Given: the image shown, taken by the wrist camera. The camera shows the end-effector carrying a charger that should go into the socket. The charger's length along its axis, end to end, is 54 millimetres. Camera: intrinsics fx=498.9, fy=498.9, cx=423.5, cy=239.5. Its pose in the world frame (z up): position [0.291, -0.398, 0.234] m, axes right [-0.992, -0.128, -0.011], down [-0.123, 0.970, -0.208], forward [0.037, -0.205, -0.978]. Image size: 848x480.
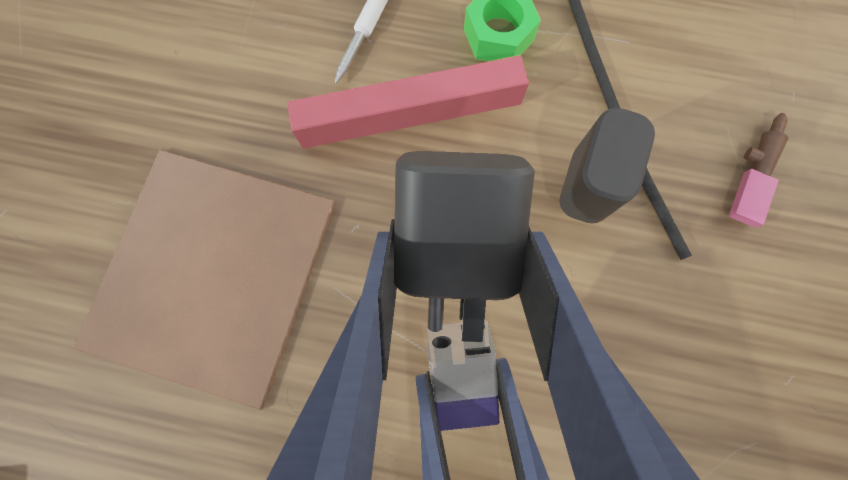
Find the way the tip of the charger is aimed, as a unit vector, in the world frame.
[-0.07, 0.84, -0.54]
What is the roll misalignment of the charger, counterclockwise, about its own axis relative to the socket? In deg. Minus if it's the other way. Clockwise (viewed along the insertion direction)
-3
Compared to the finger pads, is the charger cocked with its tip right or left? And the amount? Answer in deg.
Left, 2 degrees
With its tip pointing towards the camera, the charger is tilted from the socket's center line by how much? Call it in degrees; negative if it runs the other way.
6
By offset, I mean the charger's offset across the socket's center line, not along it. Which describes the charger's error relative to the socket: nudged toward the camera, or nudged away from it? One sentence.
It's nudged toward the camera.
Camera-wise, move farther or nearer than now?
Farther
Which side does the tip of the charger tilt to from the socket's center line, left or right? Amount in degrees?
Left, 8 degrees
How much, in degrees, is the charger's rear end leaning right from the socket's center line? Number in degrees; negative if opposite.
8
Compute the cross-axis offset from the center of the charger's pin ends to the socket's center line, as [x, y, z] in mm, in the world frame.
[-1.0, -3.1, -3.4]
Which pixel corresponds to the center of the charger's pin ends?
(453, 329)
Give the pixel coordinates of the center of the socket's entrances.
(459, 340)
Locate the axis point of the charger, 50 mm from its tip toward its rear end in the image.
(463, 172)
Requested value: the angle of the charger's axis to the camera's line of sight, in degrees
59 degrees
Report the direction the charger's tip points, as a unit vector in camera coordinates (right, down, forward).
[-0.03, 0.93, 0.36]
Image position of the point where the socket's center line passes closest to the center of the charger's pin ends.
(457, 320)
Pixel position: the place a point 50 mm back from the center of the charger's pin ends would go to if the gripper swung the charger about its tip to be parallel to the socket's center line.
(438, 178)
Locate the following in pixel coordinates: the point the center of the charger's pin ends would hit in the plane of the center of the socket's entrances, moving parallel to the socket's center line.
(455, 349)
